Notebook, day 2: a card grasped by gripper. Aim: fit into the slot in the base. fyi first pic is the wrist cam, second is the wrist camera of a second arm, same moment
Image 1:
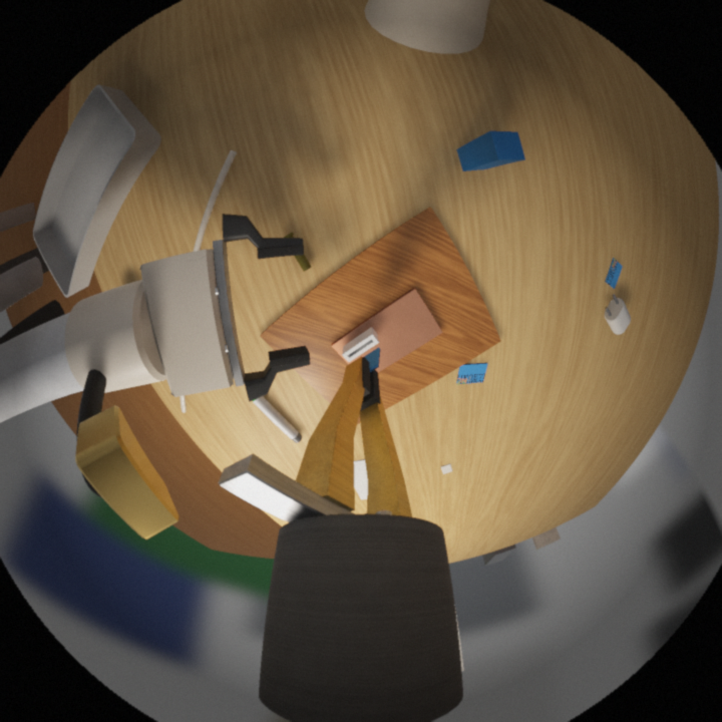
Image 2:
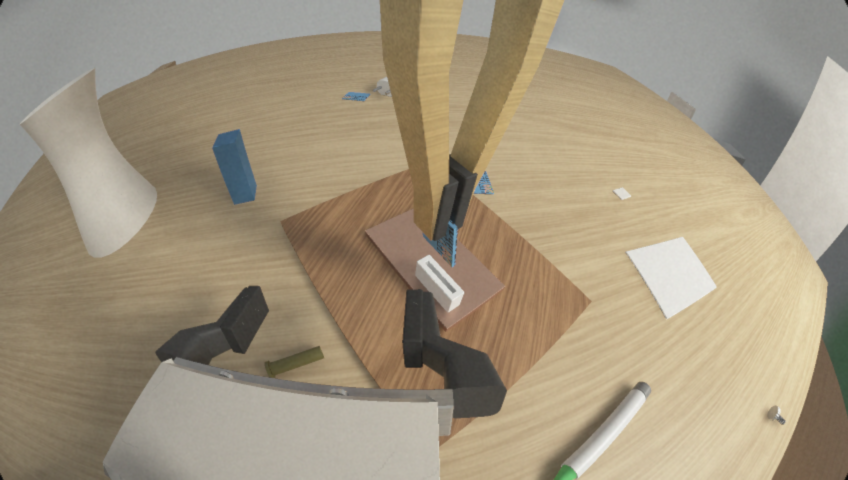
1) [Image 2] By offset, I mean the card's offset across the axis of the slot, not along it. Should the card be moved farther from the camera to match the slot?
No

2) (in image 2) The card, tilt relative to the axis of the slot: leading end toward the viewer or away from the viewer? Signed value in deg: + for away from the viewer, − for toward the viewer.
8

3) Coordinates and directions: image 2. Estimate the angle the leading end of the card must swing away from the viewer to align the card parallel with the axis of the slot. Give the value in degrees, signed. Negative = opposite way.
-8

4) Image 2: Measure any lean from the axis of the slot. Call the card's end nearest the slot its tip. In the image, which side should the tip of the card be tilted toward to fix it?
Left

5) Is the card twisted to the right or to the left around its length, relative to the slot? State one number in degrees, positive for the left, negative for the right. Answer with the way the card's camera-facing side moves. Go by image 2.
0

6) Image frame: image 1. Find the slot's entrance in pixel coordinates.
(360, 348)

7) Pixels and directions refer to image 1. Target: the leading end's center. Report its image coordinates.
(366, 356)

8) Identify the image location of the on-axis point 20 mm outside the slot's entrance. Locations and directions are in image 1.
(360, 361)

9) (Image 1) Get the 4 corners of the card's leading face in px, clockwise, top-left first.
(352, 363), (378, 346), (380, 349), (354, 365)

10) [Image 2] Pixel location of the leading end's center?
(438, 250)

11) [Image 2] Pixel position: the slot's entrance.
(440, 276)

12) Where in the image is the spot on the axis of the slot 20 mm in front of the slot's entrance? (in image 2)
(445, 253)

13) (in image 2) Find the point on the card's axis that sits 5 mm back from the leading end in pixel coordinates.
(438, 245)

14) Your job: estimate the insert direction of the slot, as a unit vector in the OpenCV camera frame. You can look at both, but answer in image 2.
[-0.09, 0.65, 0.75]

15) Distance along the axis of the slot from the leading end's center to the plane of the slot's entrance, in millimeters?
17 mm

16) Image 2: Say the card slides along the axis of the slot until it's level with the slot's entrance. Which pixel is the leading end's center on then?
(434, 269)

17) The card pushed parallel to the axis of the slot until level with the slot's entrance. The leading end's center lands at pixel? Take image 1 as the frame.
(365, 345)

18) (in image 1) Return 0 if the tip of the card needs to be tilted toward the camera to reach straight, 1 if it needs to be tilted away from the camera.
0

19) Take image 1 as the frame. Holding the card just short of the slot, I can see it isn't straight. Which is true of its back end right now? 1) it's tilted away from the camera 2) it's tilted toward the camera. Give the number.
2
